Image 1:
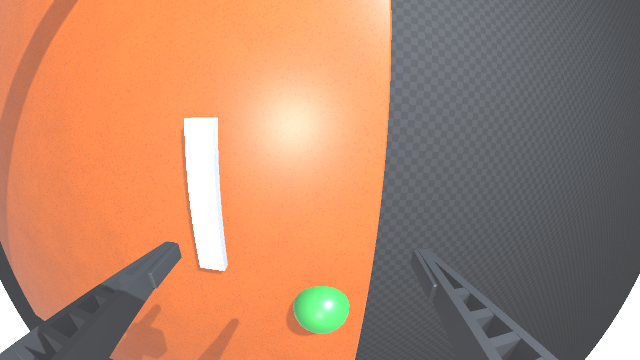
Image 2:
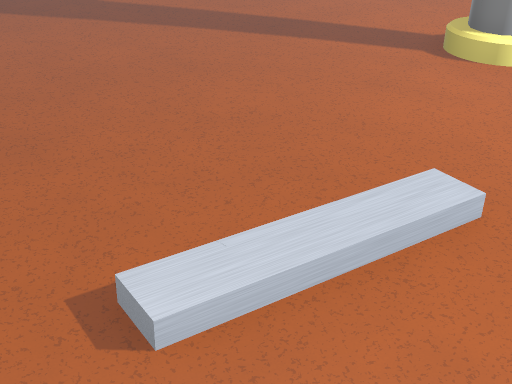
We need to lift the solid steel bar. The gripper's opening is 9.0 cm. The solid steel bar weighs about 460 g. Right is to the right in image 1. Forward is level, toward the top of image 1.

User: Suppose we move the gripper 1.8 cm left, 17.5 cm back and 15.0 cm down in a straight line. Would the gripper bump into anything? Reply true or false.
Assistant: true
